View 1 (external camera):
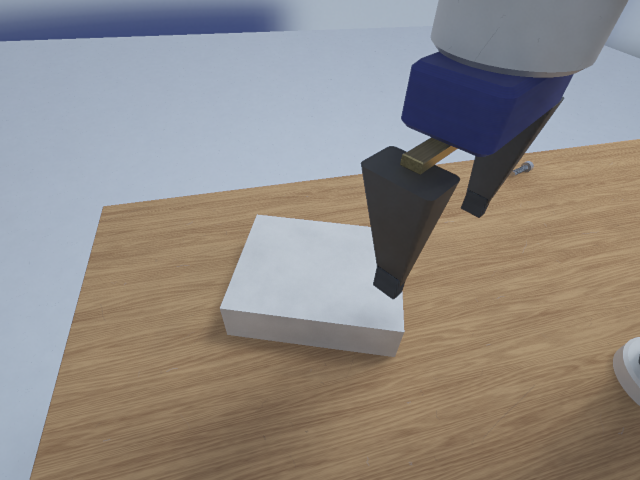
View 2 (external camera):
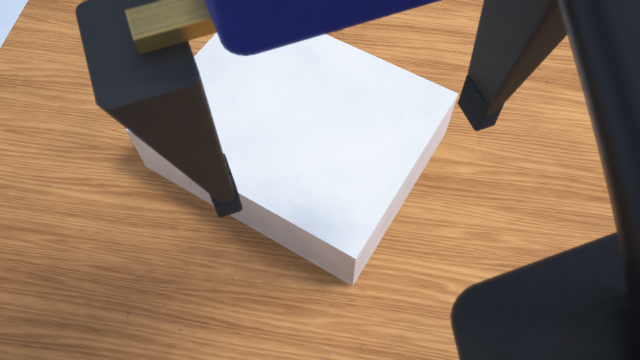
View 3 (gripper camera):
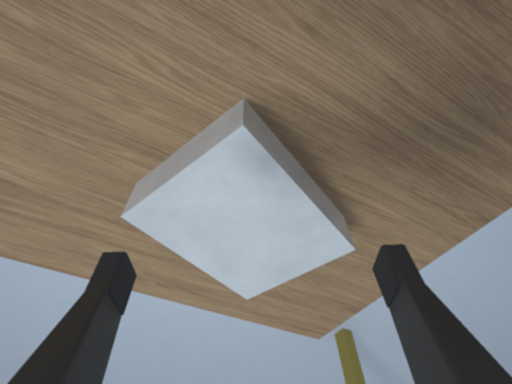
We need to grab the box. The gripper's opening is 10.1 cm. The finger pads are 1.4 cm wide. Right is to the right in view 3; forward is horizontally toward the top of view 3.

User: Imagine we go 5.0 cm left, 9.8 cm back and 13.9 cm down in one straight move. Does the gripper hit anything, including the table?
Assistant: Yes.
